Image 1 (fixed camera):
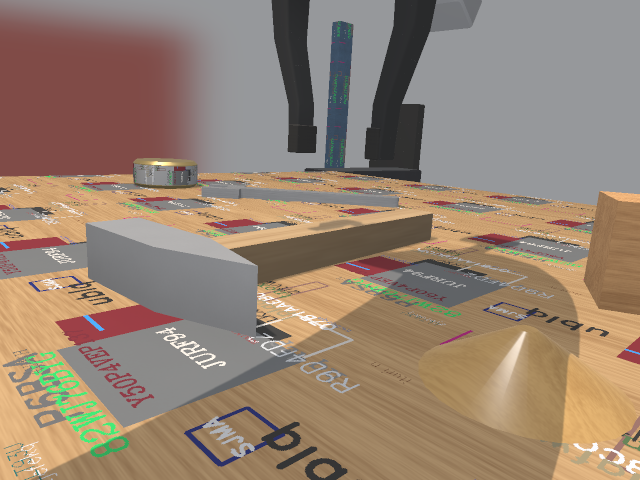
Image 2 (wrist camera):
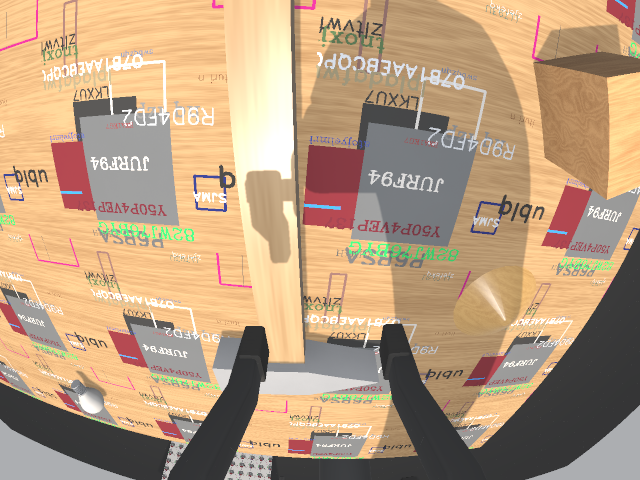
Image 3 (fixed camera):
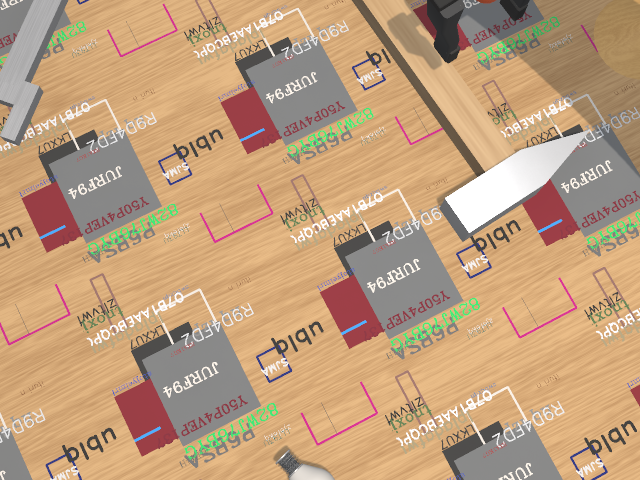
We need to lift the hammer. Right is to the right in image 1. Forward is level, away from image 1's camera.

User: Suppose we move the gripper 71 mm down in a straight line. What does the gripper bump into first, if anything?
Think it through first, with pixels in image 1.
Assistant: Path of the gripper's tip: (338, 155) to (330, 274)
Height above the table: 70 mm to 0 mm
After 48 mm, a finger hits the hammer at (303, 227).
Answer: The hammer
